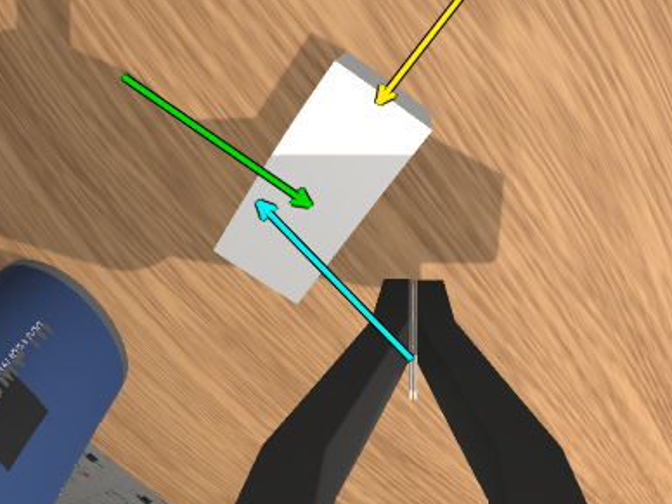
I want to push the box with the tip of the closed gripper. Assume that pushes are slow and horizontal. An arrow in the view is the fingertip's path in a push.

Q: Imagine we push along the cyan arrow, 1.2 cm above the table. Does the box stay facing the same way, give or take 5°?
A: No.
